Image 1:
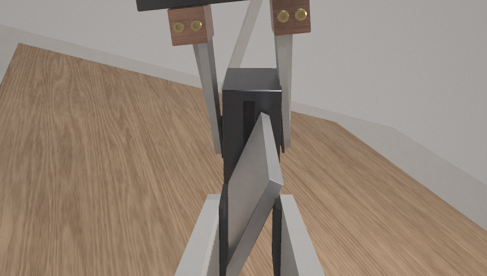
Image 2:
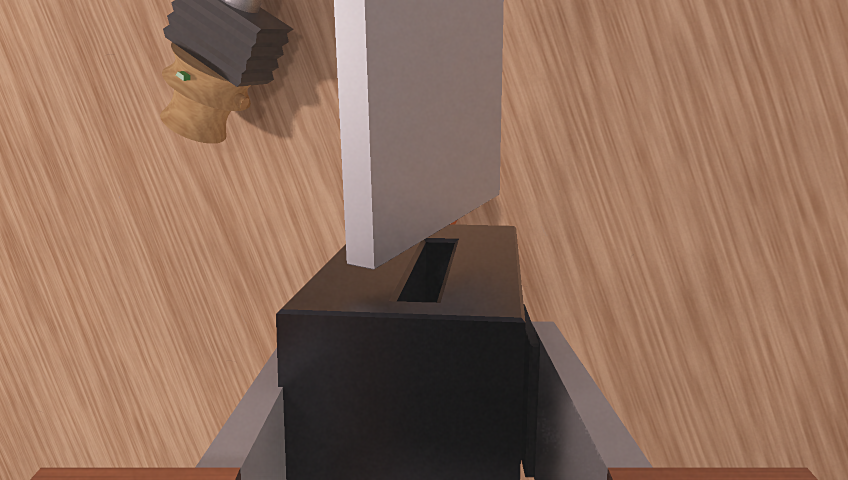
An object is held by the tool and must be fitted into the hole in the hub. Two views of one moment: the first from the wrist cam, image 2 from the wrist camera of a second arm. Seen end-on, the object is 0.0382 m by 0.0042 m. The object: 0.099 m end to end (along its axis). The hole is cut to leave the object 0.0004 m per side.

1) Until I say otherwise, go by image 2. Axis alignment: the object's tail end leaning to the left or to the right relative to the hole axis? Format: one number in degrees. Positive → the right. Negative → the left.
-1

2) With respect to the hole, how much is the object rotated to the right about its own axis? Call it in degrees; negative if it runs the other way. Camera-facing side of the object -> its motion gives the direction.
-24

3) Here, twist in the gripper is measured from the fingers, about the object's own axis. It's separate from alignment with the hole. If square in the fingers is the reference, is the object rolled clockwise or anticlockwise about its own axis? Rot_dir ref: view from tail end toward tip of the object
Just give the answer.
clockwise

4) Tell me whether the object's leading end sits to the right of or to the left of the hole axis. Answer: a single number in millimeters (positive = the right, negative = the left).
+0.4

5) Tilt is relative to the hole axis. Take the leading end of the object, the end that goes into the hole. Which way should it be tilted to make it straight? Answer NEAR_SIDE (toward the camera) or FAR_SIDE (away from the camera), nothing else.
NEAR_SIDE

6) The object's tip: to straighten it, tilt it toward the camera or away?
Toward, by 8°.

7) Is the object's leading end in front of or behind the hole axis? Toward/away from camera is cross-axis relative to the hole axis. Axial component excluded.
behind

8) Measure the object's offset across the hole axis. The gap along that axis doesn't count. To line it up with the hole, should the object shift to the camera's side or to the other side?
the camera's side

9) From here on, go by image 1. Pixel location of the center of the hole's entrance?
(249, 140)

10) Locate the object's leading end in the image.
(248, 149)

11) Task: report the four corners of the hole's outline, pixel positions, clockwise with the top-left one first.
(244, 102), (254, 102), (253, 175), (244, 175)

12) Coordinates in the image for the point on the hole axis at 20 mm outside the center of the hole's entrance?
(248, 156)

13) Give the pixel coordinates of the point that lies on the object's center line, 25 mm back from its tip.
(248, 164)

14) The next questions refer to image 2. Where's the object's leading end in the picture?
(433, 225)

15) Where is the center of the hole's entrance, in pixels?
(429, 264)

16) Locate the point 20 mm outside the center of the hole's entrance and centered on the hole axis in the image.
(431, 126)

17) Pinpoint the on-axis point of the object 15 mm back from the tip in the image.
(432, 124)

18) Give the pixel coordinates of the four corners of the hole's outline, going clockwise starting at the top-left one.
(425, 238), (455, 239), (435, 301), (394, 299)

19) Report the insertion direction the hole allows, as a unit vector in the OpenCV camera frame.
[-0.01, 0.98, 0.19]

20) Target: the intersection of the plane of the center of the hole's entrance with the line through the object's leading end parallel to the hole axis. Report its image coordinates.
(432, 260)

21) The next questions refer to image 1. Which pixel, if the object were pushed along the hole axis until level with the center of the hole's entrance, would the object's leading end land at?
(248, 144)
